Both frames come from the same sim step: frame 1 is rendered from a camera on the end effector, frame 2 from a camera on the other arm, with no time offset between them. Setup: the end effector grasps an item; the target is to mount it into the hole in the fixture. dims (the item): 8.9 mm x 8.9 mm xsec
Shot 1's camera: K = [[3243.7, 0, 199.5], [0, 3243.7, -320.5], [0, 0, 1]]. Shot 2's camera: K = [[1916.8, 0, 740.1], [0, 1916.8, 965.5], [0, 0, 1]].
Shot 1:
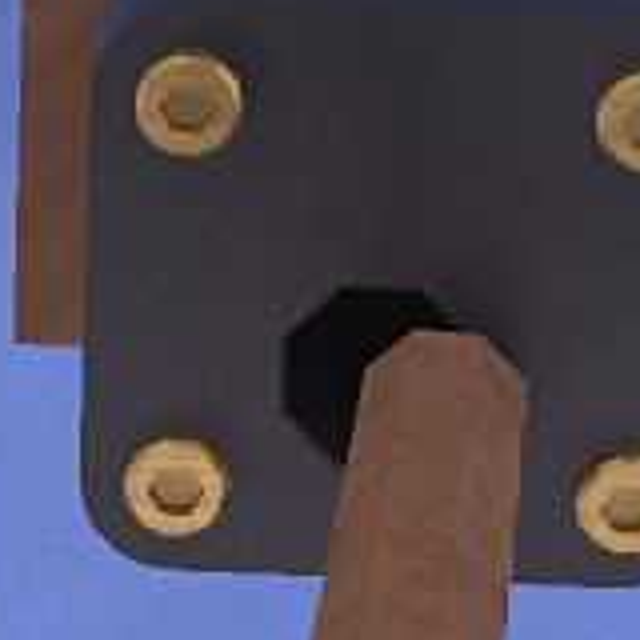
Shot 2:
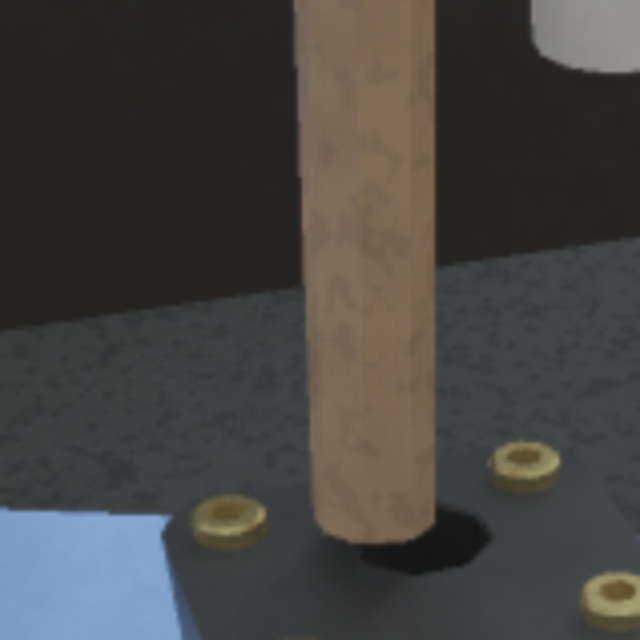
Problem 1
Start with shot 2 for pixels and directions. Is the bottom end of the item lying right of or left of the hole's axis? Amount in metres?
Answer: left, 0.004 m
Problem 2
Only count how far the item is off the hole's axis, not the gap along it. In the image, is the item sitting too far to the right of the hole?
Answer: No
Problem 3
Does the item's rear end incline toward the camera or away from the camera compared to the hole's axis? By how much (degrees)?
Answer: away, 7°
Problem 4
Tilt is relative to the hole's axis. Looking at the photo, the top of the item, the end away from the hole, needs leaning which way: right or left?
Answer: left
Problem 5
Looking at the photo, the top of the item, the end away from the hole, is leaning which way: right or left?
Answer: right
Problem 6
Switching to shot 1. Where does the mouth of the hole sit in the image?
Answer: [378, 379]
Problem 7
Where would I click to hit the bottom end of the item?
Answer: [444, 404]
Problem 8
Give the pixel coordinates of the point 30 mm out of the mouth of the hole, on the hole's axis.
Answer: [398, 620]
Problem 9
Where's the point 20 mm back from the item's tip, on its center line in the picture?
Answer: [417, 592]
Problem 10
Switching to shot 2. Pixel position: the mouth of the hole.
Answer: [421, 536]
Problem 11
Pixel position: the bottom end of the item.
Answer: [373, 521]
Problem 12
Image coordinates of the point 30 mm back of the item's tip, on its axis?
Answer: [367, 125]
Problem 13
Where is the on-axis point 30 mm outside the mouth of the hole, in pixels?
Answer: [385, 164]
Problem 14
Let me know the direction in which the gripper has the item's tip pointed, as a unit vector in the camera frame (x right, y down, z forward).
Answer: [-0.10, 0.80, 0.59]
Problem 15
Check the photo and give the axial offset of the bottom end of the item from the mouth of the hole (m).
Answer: 0.002 m
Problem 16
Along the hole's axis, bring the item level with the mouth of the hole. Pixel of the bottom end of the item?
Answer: [376, 541]
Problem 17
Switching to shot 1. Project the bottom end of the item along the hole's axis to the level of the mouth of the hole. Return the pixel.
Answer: [443, 391]
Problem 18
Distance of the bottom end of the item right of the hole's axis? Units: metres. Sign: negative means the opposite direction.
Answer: 0.004
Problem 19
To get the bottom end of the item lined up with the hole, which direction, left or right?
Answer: left
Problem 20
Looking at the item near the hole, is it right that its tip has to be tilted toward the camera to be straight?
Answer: No
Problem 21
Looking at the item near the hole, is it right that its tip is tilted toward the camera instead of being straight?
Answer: Yes
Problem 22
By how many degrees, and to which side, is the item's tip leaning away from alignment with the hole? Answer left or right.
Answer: 7 degrees, right
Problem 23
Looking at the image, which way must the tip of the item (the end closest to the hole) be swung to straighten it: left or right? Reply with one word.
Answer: left
